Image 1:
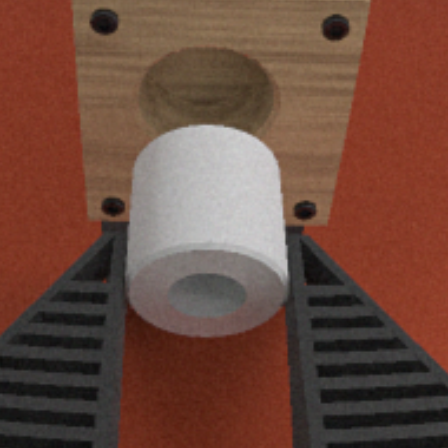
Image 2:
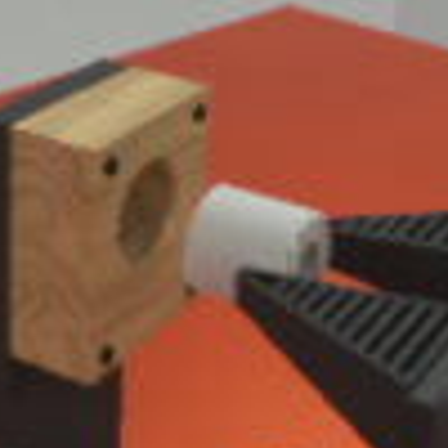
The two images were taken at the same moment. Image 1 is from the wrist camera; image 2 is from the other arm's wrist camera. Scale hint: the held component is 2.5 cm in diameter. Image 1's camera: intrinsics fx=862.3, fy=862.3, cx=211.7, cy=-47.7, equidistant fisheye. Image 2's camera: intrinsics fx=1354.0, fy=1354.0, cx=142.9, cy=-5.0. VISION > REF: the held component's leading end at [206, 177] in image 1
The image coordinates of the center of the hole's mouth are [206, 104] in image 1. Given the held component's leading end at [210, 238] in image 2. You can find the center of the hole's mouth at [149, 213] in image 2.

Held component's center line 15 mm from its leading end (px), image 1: [206, 245]
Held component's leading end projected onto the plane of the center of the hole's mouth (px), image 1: [205, 110]
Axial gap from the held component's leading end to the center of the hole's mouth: 17 mm
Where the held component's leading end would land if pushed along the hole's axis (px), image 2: [148, 219]
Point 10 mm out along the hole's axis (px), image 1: [206, 142]

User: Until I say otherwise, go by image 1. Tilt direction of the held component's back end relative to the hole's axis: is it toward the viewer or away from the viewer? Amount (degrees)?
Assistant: 0°
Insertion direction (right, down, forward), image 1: [-0.01, -0.53, 0.85]

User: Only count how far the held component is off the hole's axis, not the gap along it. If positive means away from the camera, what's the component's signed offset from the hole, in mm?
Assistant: +1 mm
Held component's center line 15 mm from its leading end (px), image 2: [268, 255]
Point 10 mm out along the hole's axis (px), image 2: [185, 224]
